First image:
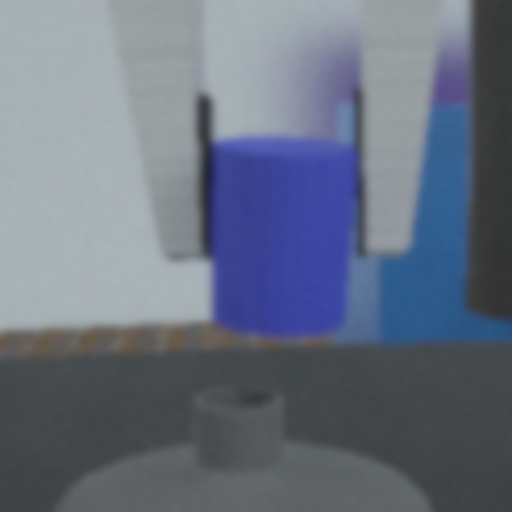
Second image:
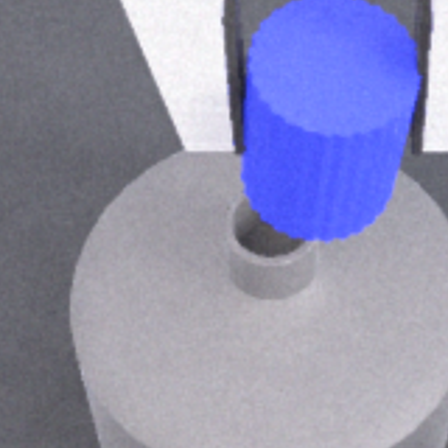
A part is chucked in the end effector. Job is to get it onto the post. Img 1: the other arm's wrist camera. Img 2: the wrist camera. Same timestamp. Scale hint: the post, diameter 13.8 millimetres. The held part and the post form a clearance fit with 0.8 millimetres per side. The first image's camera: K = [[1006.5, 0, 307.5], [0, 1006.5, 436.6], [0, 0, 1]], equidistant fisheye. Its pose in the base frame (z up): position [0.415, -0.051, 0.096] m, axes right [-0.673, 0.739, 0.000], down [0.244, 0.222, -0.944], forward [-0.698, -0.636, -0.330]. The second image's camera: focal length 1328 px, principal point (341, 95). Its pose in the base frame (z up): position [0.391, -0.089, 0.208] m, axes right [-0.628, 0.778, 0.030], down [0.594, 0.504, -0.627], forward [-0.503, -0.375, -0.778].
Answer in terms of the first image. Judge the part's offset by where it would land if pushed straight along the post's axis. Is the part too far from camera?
No
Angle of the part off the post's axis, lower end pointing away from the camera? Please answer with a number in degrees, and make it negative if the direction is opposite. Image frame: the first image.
5
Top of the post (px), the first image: (238, 398)
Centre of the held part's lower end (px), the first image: (277, 316)
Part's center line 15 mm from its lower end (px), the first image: (282, 217)
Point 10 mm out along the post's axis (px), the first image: (236, 334)
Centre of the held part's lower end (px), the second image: (317, 173)
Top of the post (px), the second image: (271, 222)
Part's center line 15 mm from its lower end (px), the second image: (327, 112)
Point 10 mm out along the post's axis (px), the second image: (270, 181)
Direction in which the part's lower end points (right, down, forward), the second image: [-0.09, 0.55, 0.83]
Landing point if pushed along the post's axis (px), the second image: (316, 227)
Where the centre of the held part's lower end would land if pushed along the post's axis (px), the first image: (278, 400)
